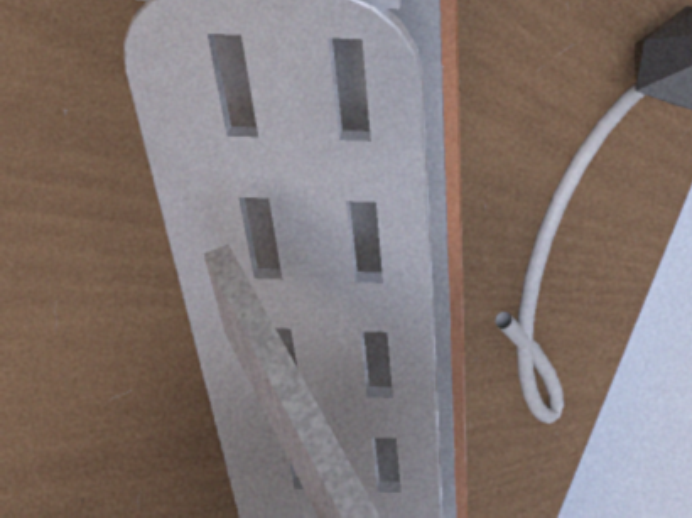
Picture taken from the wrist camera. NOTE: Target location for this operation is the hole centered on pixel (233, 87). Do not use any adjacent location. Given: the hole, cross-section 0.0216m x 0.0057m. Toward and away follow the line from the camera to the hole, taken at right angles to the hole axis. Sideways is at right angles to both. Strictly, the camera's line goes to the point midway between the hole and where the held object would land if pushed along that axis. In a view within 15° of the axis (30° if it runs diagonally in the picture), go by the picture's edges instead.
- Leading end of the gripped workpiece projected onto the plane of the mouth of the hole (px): (277, 152)
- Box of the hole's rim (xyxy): [207, 33, 258, 137]
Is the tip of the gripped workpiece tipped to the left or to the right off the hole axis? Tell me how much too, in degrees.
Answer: 33 deg left
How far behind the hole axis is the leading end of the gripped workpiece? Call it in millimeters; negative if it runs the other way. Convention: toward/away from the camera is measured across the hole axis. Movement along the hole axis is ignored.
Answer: 10.4
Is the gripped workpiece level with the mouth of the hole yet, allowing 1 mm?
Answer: No
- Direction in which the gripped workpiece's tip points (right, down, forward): [-0.55, -0.57, 0.61]
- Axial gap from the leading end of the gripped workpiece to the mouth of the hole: 34.1 mm
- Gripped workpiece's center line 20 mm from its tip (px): (277, 385)
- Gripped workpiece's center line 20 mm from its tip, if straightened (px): (187, 396)
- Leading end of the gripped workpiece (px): (226, 290)
